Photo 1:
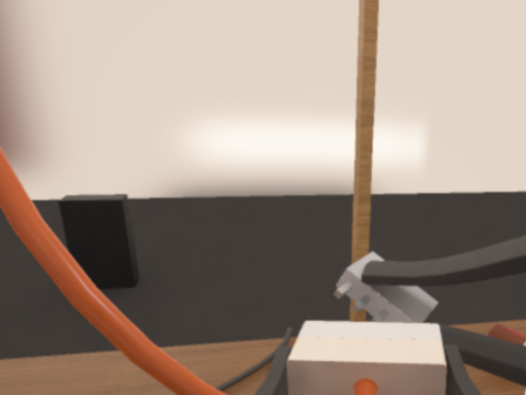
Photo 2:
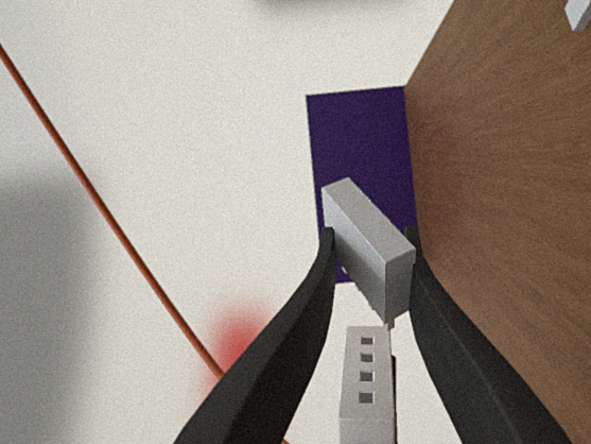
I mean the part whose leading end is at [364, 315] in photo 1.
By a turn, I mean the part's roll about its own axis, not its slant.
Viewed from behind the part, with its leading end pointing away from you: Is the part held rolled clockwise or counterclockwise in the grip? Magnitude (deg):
counterclockwise, 32°
